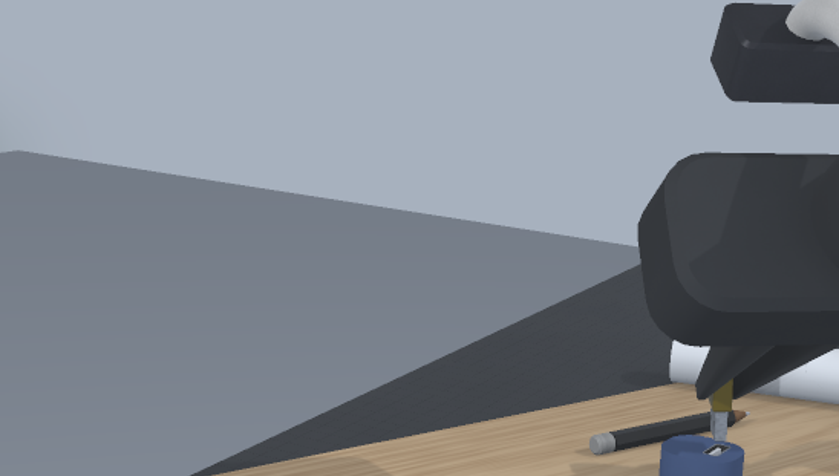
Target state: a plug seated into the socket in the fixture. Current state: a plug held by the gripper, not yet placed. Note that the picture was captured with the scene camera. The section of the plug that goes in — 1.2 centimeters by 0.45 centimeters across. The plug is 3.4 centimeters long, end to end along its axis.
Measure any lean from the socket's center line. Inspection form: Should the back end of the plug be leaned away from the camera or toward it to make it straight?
The back end should be leaned 6° away from the camera.
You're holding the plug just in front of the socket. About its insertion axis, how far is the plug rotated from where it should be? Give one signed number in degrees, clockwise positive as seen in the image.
-32°
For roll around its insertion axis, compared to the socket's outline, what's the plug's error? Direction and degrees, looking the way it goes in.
Counterclockwise 32°
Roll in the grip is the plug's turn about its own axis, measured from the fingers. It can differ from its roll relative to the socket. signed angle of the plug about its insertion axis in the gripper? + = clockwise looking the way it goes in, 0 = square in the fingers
+11°
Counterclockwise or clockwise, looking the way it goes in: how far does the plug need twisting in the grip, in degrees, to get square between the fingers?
counterclockwise, 11 degrees
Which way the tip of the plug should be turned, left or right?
It should be turned to the left.
